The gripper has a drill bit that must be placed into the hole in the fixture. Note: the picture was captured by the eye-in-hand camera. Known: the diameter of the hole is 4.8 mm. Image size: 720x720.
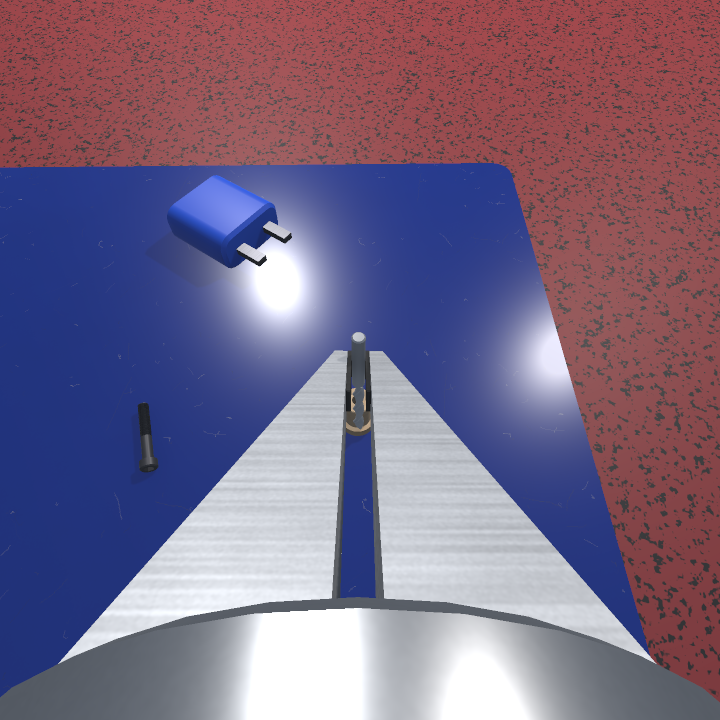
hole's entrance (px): (357, 399)
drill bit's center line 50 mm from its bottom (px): (358, 353)
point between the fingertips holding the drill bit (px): (358, 360)
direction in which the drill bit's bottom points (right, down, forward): [0.00, 0.56, 0.83]
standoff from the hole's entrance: 12 mm
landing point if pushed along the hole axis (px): (358, 436)
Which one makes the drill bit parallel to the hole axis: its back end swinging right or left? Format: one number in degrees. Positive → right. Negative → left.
-0.4
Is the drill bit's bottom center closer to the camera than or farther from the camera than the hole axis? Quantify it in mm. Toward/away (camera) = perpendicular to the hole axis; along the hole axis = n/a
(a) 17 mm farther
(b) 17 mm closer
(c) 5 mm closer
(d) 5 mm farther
b
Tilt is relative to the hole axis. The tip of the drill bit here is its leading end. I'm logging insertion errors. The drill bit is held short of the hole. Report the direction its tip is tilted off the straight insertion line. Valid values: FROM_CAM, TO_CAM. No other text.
TO_CAM
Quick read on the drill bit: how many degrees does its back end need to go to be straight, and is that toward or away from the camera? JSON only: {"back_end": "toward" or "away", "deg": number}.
{"back_end": "toward", "deg": 2.2}
